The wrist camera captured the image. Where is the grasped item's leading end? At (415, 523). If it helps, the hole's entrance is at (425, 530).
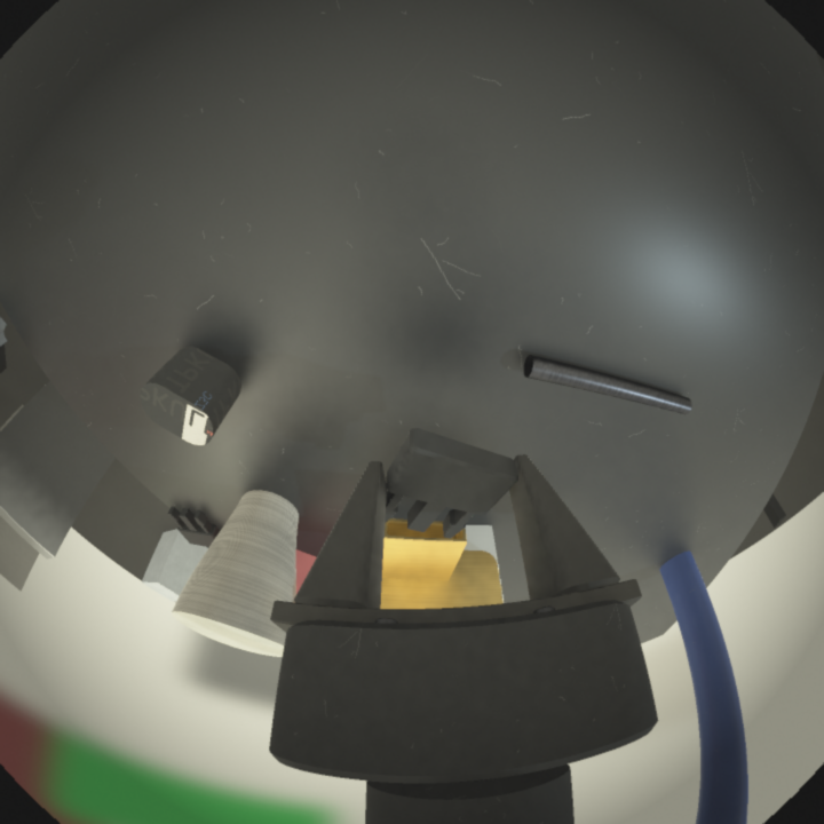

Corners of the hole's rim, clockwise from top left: (387, 520), (461, 524), (463, 539), (386, 535)
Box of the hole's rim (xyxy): [386, 520, 463, 539]
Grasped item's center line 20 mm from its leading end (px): (437, 494)
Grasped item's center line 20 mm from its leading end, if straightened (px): (421, 491)
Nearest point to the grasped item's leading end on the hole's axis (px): (432, 501)
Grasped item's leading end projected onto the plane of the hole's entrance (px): (409, 550)
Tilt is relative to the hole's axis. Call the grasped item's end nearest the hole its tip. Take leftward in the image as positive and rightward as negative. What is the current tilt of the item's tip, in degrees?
17°
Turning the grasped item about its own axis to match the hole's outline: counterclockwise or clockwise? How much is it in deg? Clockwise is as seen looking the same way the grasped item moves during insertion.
0 deg
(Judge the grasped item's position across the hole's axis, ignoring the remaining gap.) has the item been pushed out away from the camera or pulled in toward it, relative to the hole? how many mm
pulled in toward the camera, 12.4 mm
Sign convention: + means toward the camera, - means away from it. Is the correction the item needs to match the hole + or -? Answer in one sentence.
The correction is -.
